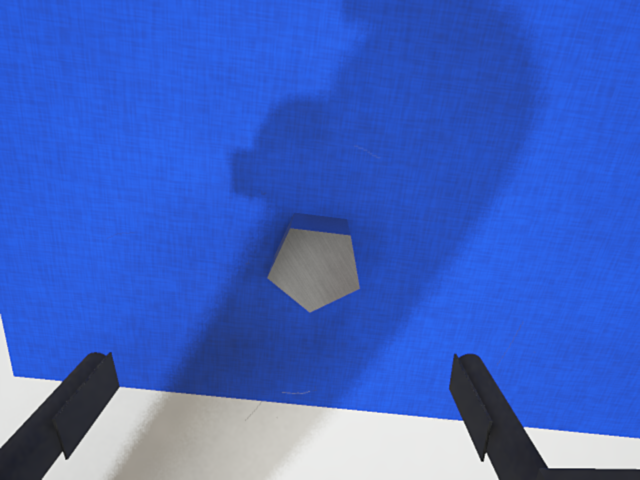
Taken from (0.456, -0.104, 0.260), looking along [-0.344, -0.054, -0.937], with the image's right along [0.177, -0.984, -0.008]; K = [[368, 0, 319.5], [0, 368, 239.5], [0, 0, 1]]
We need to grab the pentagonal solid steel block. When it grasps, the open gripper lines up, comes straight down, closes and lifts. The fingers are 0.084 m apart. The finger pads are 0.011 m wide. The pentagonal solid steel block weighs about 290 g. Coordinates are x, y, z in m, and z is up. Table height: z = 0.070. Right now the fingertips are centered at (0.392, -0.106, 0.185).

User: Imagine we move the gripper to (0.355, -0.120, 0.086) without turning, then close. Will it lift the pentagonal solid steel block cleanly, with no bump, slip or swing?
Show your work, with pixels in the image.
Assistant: Open fingertips: (240, 304) and (395, 305)
Their height above the table: 0.016 m
Way in: clear.
The fingers overlap it by 0.010 m from their tips.
They only catch its edge, so the first finger pushes it aside.
Answer: No

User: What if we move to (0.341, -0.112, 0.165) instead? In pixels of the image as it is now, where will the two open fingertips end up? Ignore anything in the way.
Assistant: (168, 448) and (407, 449)

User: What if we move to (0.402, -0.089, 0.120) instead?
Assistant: (159, 234) and (366, 234)
